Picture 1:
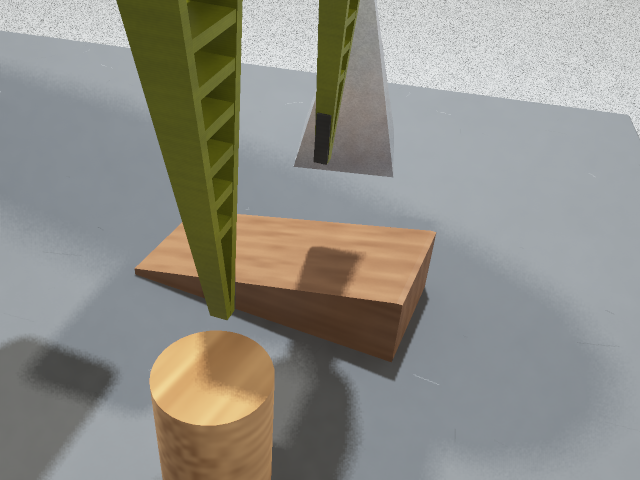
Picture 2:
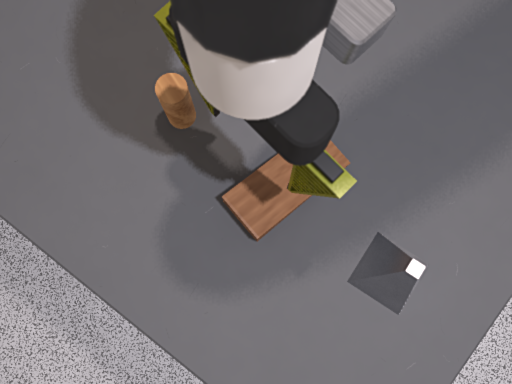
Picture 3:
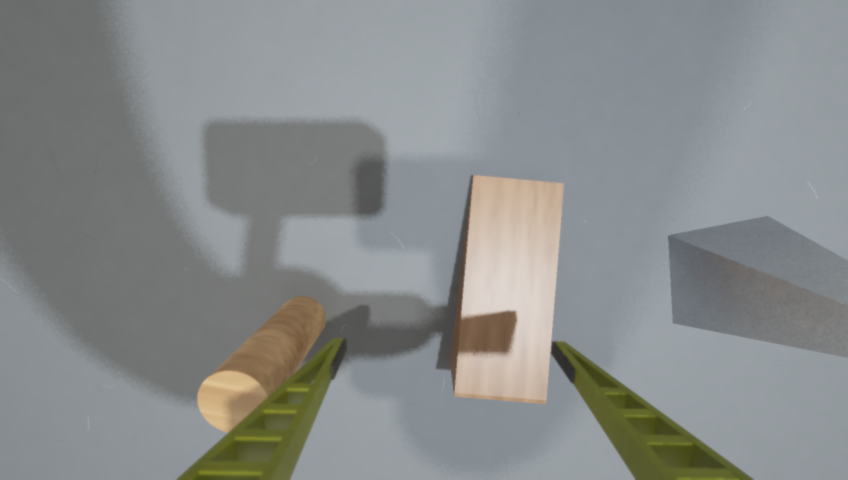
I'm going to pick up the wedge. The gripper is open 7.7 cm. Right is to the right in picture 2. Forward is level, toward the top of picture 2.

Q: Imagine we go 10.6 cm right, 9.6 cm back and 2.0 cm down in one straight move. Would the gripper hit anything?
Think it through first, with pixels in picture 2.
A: Path of the gripper's tip: (253, 150) to (391, 279)
Height above the table: 5.0 cm to 3.0 cm
After 8.7 cm, a finger hits the solid steel pyramid at (402, 271).
Answer: Yes
